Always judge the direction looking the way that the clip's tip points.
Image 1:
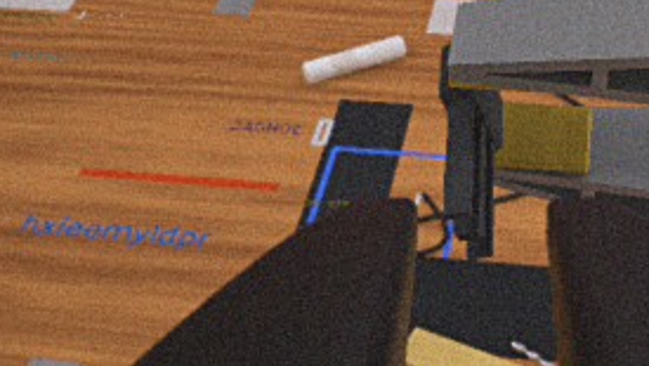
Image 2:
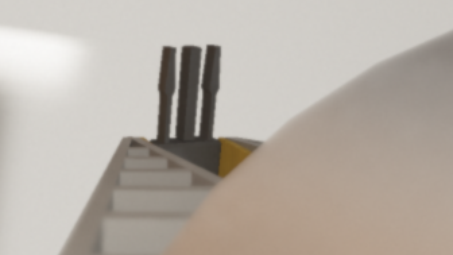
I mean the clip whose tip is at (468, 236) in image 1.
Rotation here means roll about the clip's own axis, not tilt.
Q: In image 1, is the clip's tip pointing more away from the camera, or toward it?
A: toward
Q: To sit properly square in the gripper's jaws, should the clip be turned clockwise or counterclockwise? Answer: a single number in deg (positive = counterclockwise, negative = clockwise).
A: 15
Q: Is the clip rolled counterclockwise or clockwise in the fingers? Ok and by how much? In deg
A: clockwise, 15 deg
